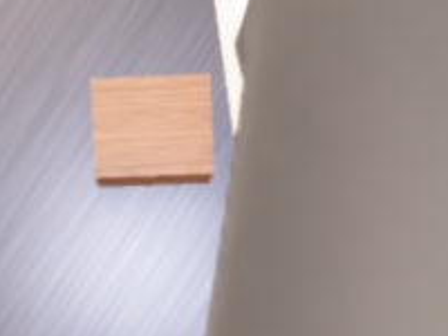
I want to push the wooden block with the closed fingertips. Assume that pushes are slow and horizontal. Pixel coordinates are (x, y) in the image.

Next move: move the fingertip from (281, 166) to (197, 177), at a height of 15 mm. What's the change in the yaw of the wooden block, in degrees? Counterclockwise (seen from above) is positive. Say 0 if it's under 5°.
-9
